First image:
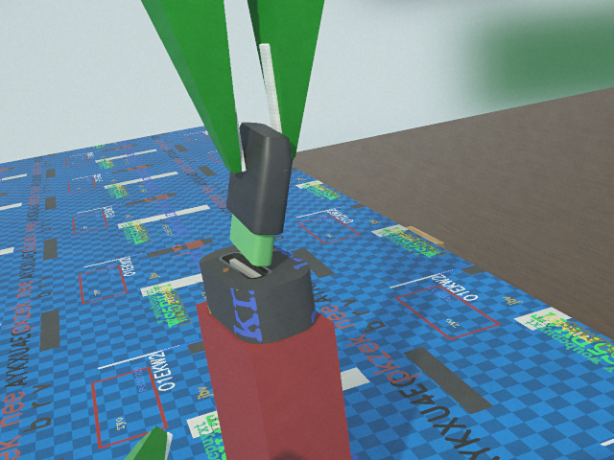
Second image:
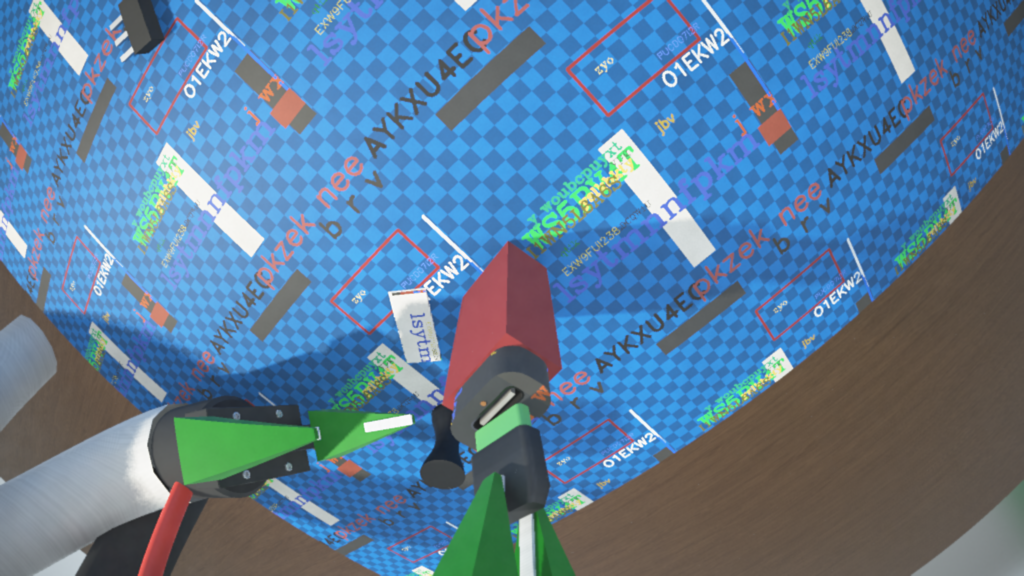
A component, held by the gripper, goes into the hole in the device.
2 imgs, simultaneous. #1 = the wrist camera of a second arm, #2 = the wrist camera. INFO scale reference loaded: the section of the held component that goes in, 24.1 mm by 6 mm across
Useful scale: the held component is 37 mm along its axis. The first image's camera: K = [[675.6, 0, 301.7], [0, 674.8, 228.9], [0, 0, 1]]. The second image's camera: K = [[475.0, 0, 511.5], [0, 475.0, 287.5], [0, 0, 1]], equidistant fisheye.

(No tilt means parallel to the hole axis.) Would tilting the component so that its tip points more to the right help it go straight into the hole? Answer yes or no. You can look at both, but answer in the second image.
yes
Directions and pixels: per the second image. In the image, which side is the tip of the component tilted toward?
Left
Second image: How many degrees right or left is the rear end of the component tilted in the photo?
8° right.
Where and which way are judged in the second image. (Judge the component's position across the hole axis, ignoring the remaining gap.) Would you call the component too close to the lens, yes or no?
No
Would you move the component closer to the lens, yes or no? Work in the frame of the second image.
Yes
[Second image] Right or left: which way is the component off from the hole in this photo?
It's off to the right.
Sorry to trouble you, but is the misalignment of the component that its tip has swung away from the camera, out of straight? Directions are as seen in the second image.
No
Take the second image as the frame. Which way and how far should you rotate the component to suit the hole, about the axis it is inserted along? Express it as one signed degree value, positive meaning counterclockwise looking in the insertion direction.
+6°
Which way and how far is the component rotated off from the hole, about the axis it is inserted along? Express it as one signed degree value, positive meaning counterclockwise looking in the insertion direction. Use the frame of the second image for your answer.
-6°
